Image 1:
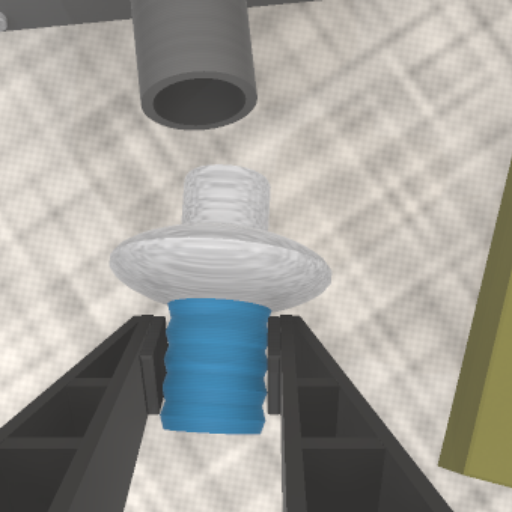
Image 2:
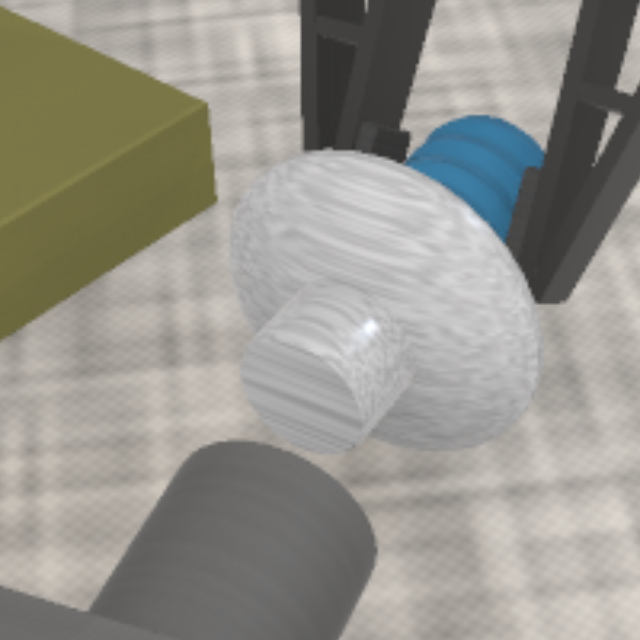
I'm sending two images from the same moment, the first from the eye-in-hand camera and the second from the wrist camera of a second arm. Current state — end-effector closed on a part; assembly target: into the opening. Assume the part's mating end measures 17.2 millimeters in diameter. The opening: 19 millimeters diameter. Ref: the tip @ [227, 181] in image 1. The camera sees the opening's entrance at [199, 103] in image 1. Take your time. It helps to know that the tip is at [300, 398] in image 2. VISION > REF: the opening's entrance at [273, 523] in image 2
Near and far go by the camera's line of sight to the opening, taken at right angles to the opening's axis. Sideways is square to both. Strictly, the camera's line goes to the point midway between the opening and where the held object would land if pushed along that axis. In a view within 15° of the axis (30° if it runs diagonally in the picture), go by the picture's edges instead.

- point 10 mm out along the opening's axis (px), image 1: [204, 150]
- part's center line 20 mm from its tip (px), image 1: [221, 279]
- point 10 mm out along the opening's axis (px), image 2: [308, 463]
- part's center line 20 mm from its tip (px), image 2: [386, 300]
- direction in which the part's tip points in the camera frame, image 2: [-0.54, 0.60, -0.60]
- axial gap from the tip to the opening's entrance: 17.6 mm
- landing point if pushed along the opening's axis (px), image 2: [238, 501]
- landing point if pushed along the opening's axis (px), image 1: [218, 96]

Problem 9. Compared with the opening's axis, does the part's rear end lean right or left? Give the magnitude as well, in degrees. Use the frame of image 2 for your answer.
8° right

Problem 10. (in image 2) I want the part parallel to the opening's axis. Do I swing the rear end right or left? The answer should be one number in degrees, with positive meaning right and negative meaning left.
-8

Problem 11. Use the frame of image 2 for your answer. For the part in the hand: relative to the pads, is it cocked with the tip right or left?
left

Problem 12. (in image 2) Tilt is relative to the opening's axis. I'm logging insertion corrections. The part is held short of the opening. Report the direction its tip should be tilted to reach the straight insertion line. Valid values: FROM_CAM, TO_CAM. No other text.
TO_CAM

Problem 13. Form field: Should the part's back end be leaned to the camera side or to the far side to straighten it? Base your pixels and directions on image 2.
The back end should be leaned 4° to the far side.

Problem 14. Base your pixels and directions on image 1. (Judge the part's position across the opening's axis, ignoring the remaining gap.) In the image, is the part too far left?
No

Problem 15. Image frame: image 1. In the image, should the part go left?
Yes
